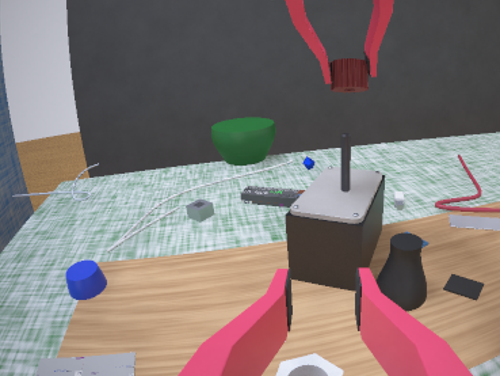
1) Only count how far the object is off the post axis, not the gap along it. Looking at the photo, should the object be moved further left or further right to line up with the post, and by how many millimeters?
Further left, 2.8 mm
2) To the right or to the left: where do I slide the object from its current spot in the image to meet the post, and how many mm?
To the left, 2.8 mm
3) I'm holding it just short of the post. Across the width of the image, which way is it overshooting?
To the right.
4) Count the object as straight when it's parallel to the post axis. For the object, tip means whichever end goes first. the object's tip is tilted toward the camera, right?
yes
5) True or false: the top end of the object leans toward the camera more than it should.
False
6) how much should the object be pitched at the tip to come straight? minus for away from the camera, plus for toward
-17°
